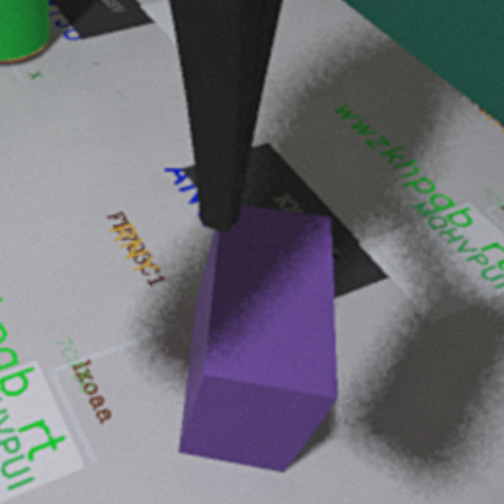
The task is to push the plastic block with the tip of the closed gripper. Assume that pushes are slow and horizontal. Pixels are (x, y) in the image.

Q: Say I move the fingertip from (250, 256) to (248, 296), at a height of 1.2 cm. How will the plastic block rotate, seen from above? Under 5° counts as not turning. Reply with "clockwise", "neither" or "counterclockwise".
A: neither
